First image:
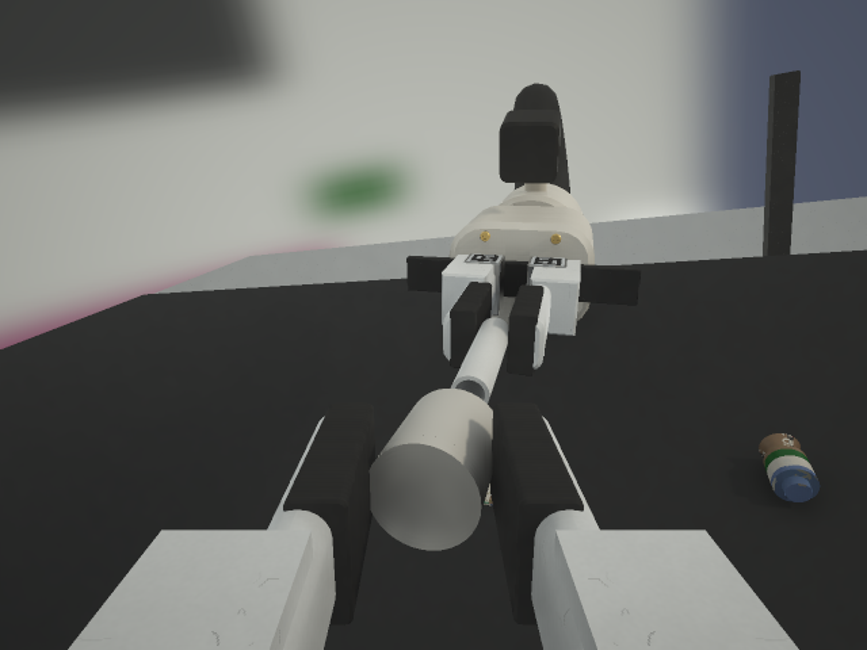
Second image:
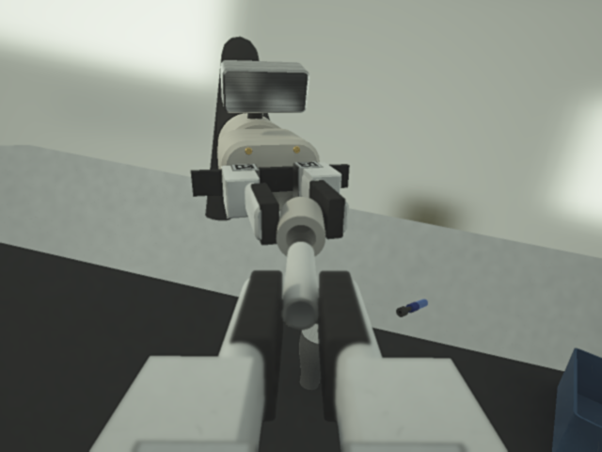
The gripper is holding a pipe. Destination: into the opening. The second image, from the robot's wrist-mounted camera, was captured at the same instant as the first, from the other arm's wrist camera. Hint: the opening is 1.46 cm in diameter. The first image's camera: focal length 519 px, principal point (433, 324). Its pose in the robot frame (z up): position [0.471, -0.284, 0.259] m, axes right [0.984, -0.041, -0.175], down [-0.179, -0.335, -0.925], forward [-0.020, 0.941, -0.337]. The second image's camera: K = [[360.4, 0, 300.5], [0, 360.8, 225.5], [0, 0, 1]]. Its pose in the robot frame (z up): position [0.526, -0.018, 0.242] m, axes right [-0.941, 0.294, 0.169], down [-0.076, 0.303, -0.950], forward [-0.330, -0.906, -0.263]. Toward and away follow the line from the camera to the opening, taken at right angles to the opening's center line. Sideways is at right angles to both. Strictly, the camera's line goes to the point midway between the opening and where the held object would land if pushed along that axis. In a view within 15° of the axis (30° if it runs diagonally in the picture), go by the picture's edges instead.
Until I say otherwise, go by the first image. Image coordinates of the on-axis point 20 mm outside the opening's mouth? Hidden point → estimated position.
(469, 401)

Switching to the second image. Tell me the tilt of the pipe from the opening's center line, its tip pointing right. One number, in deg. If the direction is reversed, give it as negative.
0.0

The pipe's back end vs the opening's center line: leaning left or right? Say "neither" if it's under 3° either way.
neither

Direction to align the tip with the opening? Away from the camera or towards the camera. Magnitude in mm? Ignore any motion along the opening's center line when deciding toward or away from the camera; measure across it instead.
2.1 mm away

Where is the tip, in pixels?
(300, 254)

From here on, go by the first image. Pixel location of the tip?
(469, 393)

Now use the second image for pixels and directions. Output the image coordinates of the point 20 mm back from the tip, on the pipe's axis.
(300, 274)

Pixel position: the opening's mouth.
(300, 238)

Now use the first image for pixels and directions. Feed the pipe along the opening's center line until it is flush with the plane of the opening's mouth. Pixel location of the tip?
(454, 425)

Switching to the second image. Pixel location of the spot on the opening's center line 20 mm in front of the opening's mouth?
(300, 258)

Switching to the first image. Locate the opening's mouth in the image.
(454, 432)

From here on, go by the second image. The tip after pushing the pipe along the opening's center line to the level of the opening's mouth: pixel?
(301, 234)

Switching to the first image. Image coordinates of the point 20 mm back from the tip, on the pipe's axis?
(482, 364)

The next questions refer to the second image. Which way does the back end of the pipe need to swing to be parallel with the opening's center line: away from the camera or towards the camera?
Away
